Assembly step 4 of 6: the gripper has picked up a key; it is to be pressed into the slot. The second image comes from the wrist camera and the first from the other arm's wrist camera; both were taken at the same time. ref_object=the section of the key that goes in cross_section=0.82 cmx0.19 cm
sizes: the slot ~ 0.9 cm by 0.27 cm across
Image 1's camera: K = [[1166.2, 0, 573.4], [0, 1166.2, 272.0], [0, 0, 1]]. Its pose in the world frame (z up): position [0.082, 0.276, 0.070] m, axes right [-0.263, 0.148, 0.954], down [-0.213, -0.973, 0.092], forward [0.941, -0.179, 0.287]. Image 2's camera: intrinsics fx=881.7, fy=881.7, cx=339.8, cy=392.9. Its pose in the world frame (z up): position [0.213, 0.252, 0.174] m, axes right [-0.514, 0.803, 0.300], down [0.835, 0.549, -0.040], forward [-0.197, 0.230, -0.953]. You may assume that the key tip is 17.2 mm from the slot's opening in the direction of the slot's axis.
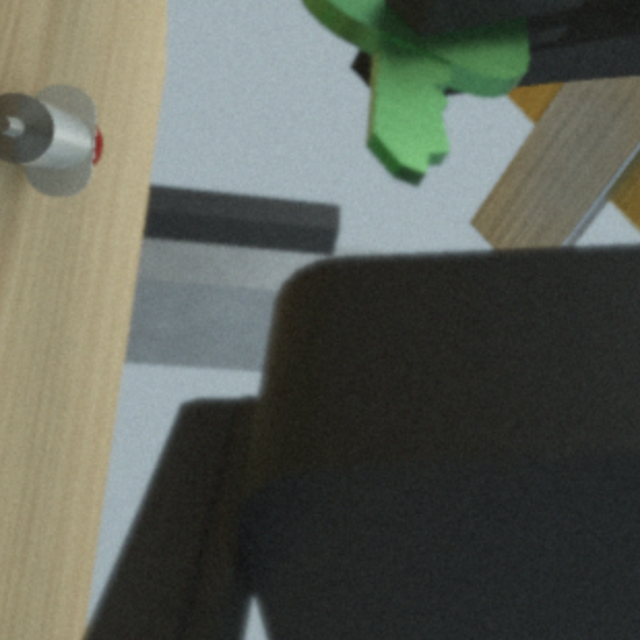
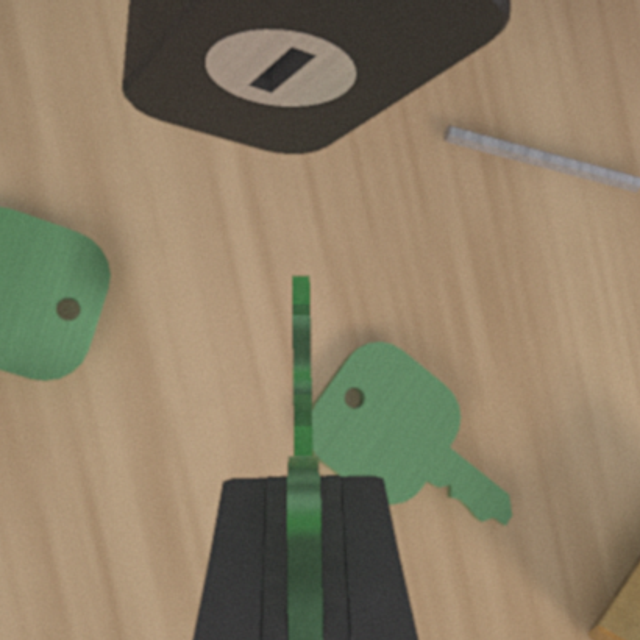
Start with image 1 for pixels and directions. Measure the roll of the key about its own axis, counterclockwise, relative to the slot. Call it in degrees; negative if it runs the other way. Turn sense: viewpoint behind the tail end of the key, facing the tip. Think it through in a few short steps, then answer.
Across its tip, its midline runs from (397, 171) to (422, 180)
Matched to the slot, that would run from (396, 176) to (423, 175)
So it's rolled about 30° counterclockwise
Answer: 30
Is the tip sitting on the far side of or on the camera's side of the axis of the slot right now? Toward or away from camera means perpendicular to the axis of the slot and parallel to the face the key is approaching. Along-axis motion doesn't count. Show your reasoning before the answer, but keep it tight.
Image 1: tip at (410, 176), slot at (508, 366)
Image 2: tip at (300, 278), slot at (281, 70)
Let g be the gap along the axis, d the offset away from image 1's camera, and s the offset to the right in image 1
s ≈ -8.4 mm
In image 1 it looks 17.6 mm out along the axis: 0.7 g - 0.71 d - 0.04 s = 17.6
In image 2 it looks 3.3 mm across the axis (right is positive): -0.91 d + 0.4 s = 3.3
Solving: g = 17.2 mm, d = -7.3 mm
Answer: camera's side
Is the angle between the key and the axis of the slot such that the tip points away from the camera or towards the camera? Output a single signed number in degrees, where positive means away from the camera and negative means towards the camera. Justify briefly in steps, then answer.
Tip at (410, 176)
20 mm back along its center line: (415, 52)
If it were straight, that would be at (415, 64)
The difference has a component of 12.0 px towards the camera
At about 8.58 px/mm, that's 12.0 / 8.58 = 1.4 mm
Its tail end leans asin(1.4 / 20) = 4° that way, so its tip points away from the camera
Answer: 4
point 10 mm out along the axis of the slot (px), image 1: (503, 288)
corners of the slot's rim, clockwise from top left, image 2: (247, 85), (291, 45), (317, 55), (271, 92)
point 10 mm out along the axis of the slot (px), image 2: (275, 170)
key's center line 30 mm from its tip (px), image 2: (304, 570)
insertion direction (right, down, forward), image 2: [0.04, -0.99, 0.14]
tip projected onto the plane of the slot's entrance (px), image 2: (308, 122)
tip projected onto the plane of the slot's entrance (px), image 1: (404, 301)
